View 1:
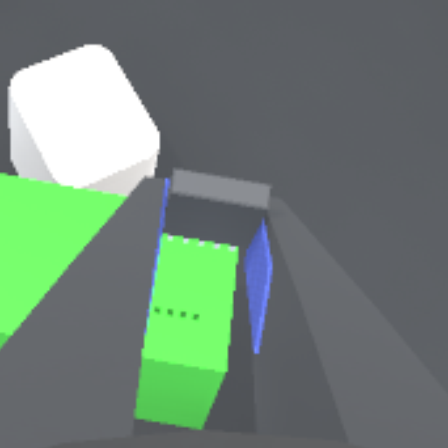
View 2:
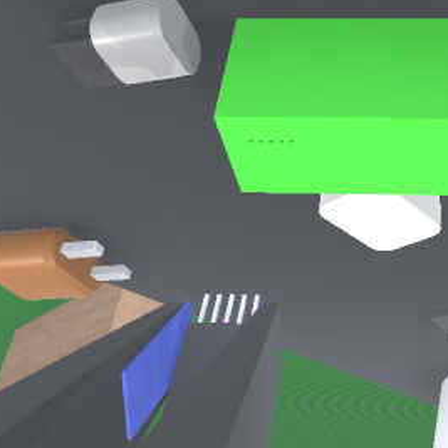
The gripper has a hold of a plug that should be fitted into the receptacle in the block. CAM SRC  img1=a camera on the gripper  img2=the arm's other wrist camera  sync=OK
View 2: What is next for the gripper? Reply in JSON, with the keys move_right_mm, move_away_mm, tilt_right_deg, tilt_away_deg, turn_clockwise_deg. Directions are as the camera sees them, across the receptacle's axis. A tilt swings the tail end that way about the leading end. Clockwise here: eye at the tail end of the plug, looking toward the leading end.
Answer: {"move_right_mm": 2.7, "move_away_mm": 6.2, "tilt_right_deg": 2, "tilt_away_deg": 10, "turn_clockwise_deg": 0}
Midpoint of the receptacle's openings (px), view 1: [170, 312]
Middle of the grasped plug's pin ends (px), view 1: [200, 243]
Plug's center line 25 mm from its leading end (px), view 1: [218, 194]
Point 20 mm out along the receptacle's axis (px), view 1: [182, 268]
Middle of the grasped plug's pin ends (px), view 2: [232, 295]
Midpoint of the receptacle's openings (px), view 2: [271, 142]
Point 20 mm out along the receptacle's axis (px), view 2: [259, 209]
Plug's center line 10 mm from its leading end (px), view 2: [222, 339]
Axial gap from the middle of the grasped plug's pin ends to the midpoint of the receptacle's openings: 45 mm
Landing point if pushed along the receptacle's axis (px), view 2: [262, 124]
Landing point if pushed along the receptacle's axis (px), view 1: [169, 347]
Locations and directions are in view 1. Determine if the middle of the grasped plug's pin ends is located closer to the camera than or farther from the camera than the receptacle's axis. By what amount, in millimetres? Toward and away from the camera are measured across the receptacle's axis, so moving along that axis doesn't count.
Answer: Closer, 6 mm
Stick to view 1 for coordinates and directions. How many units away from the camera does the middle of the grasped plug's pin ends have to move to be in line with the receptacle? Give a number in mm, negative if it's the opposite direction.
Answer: 6
